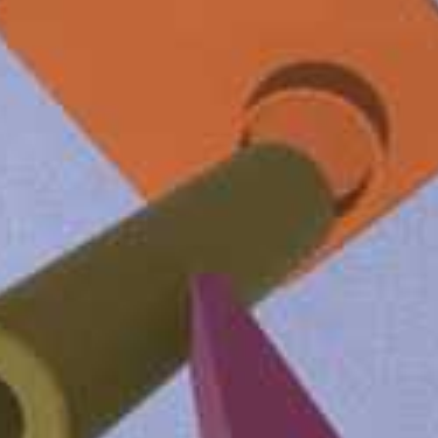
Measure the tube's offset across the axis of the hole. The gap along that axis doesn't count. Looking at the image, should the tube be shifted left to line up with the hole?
No
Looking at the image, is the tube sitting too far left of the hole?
Yes
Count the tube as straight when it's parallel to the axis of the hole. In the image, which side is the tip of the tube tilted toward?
Right
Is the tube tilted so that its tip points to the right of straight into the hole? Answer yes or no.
yes
